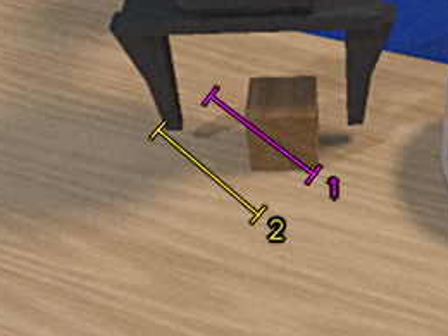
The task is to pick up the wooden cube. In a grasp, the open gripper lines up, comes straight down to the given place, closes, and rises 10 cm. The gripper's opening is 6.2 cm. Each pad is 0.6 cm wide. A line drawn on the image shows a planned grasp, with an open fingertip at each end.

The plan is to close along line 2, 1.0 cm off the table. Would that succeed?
No
